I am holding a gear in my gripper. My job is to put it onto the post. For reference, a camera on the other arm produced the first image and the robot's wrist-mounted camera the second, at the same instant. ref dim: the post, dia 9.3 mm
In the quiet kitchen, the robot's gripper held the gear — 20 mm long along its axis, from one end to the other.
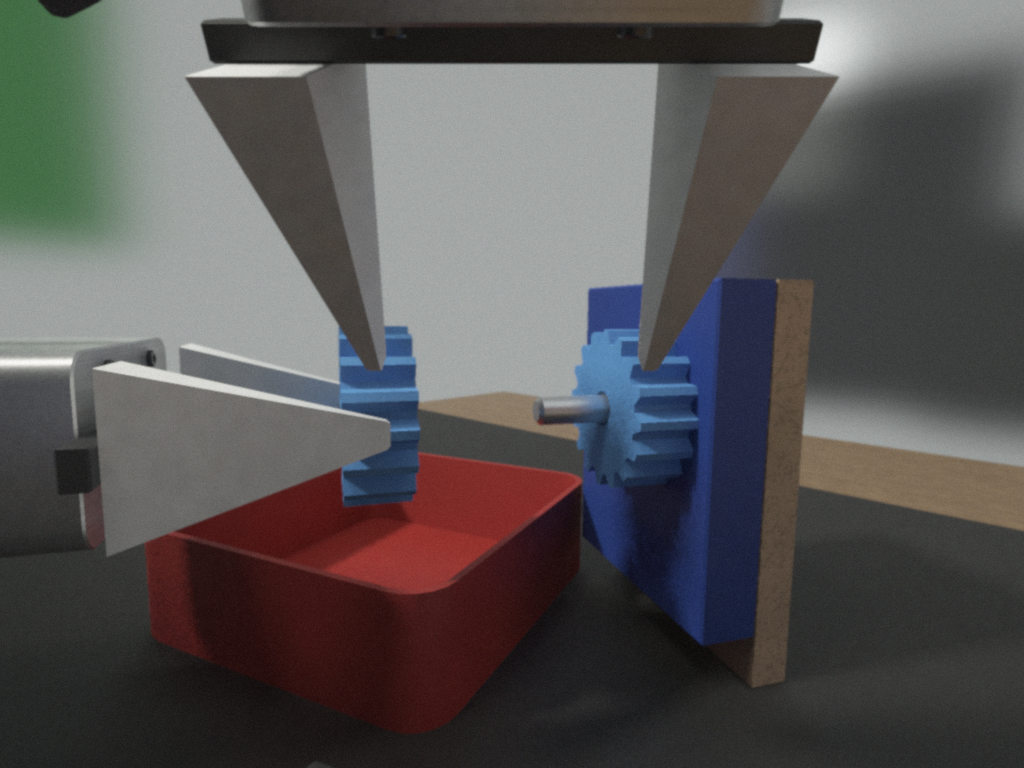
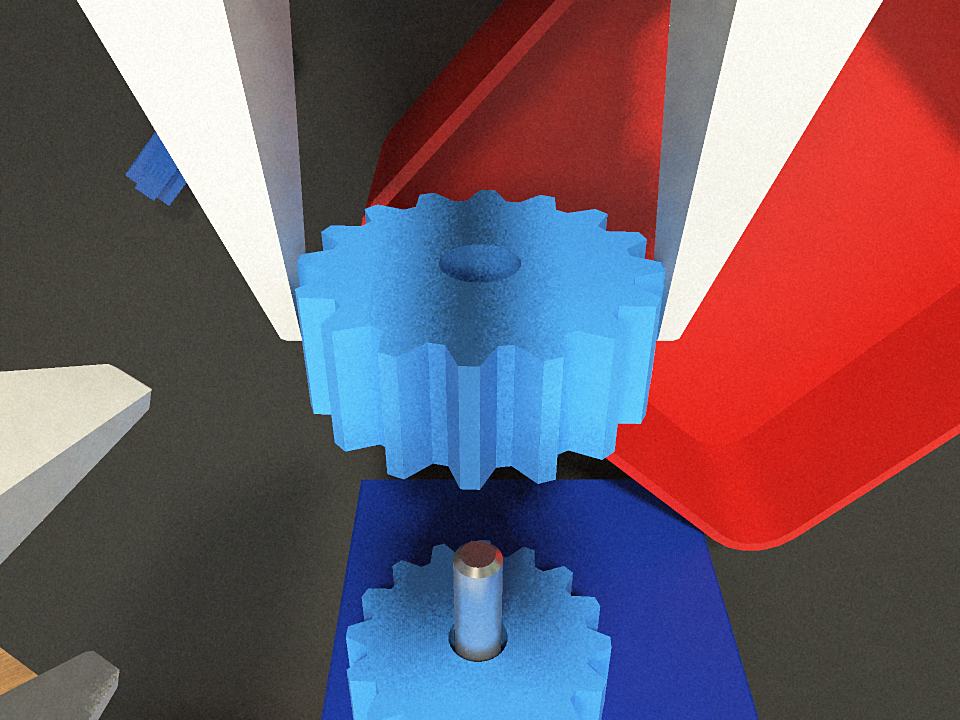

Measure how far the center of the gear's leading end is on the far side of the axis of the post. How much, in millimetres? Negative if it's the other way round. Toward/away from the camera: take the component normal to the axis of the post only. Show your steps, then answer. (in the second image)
The second image: leading end at (479, 374), post at (477, 554)
The first image: leading end at (407, 413), post at (535, 411)
Let g be the gap along the axis, d the offset away from the second image's camera, and s the offset to the right in the second image
s ≈ 0.4 mm
In the second image it looks 27.5 mm out along the axis: 0.69 g + 0.73 d = 27.5
In the first image it looks -1.1 mm across the axis (down is positive): 0.98 d - 0.18 s = -1.1
Solving: g = 41.0 mm, d = -1.0 mm
=> -1.0
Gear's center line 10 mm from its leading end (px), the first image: (374, 414)
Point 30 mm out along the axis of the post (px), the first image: (444, 415)
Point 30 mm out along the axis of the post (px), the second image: (477, 426)
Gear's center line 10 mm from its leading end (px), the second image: (479, 320)
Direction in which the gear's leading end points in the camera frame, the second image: [0.00, 0.83, 0.56]
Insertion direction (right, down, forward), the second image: [0.00, 0.83, 0.56]
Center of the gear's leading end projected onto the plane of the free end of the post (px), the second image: (479, 558)
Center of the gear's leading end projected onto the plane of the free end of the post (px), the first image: (535, 408)
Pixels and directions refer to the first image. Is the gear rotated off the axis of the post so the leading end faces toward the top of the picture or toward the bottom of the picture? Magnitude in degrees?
0°
